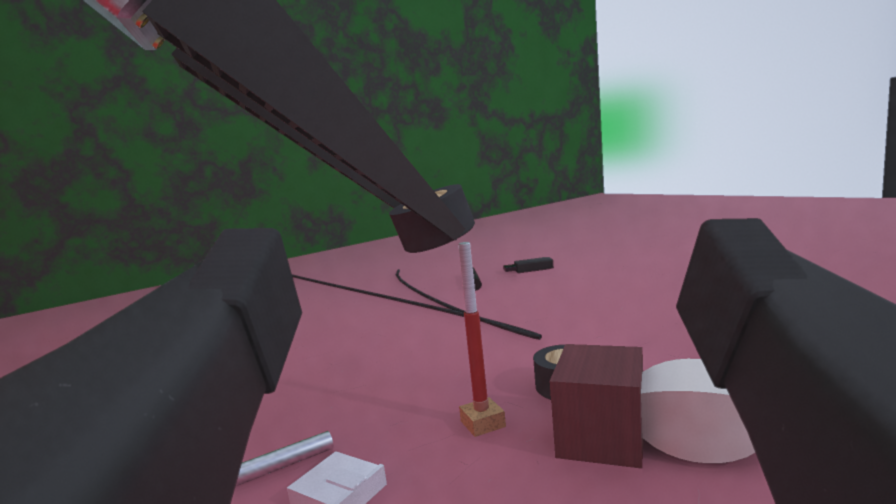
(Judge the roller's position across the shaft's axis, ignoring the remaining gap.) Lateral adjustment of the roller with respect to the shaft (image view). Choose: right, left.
Right

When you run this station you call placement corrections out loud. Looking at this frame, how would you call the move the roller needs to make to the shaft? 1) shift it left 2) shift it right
2

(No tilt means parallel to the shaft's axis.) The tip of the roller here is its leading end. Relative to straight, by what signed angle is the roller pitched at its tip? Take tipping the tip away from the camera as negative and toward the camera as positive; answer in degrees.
-4°

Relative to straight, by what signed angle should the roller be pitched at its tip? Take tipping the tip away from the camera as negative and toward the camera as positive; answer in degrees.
+4°

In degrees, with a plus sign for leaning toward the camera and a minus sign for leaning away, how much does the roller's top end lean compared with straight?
+4°

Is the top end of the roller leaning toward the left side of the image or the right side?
Left side

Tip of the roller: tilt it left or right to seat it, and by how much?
Left by 15°
